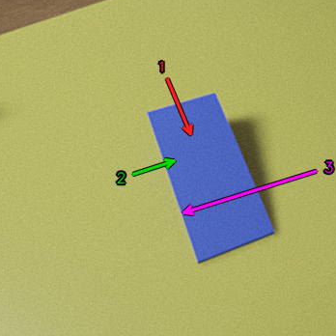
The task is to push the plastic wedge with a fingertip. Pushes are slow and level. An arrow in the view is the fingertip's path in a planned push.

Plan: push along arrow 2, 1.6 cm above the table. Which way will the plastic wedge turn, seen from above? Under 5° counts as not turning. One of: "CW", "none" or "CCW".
none
